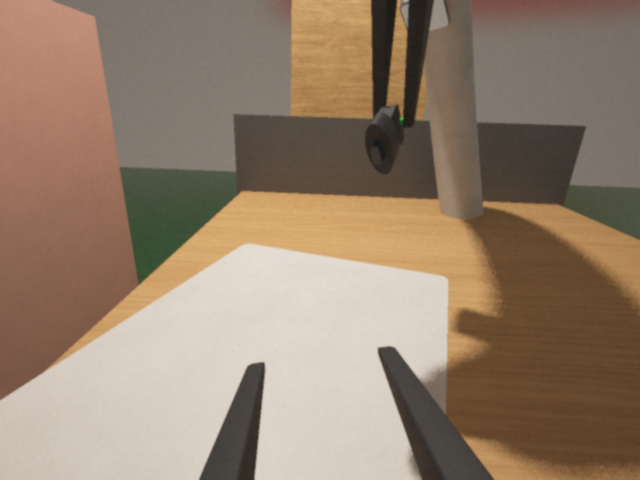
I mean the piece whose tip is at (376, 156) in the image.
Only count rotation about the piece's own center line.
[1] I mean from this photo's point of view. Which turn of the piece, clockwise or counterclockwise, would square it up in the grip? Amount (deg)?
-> 6.5 deg clockwise

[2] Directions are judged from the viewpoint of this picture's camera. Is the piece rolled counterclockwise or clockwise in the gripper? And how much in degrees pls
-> 6.5 deg counterclockwise
